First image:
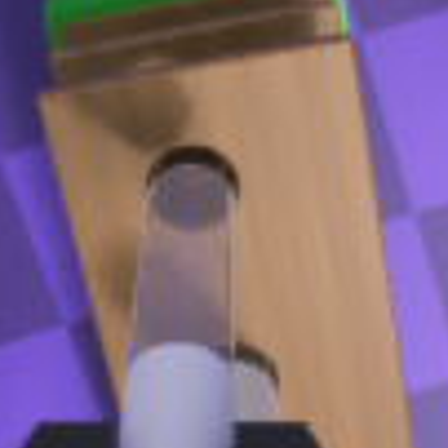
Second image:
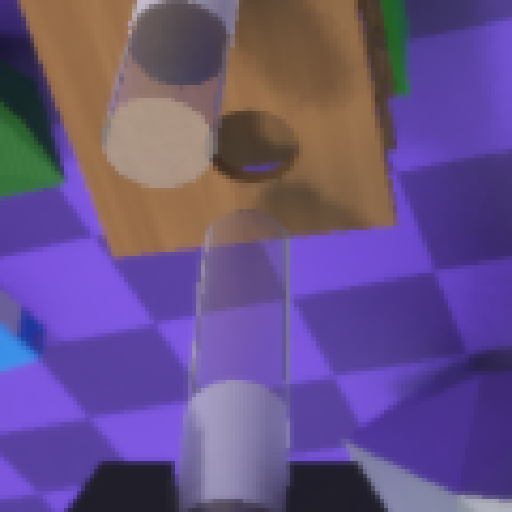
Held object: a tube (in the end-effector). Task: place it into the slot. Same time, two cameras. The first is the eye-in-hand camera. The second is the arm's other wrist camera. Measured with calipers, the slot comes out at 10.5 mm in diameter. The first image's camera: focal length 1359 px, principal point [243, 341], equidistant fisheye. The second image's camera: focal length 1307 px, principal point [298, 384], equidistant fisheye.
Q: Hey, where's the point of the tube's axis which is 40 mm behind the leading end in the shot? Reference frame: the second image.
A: [232, 497]
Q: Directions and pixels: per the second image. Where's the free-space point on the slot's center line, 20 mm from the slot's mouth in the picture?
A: [238, 268]
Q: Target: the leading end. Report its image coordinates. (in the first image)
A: [190, 198]
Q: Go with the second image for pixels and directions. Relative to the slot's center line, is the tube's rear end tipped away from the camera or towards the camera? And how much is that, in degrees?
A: towards, 9°
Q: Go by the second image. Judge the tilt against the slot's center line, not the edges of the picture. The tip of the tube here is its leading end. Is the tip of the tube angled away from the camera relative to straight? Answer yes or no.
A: yes
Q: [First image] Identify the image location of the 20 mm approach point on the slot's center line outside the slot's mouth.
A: [194, 266]
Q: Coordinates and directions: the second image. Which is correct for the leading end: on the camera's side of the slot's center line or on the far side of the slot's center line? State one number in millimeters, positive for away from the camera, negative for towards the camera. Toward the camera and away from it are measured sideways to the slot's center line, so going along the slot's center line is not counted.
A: 4
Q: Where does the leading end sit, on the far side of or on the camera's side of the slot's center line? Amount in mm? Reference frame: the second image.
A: far side, 4 mm
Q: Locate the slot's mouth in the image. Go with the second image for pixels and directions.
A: [251, 148]
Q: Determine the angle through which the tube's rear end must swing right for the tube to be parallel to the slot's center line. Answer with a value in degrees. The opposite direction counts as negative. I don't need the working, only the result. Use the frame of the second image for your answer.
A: -1
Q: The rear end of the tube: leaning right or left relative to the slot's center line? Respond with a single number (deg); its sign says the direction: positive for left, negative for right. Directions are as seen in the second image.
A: -1
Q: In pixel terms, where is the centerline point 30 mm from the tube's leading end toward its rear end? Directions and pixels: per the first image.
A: [179, 384]
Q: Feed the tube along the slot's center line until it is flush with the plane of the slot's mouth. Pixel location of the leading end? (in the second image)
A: [254, 175]
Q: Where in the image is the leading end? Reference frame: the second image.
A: [247, 242]
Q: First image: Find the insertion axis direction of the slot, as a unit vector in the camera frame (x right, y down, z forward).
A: [-0.04, -0.49, 0.87]
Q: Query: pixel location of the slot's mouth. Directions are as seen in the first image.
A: [192, 189]
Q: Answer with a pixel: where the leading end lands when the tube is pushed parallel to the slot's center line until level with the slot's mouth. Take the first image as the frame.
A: [189, 157]
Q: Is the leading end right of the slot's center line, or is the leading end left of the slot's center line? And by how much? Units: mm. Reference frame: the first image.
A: 0 mm
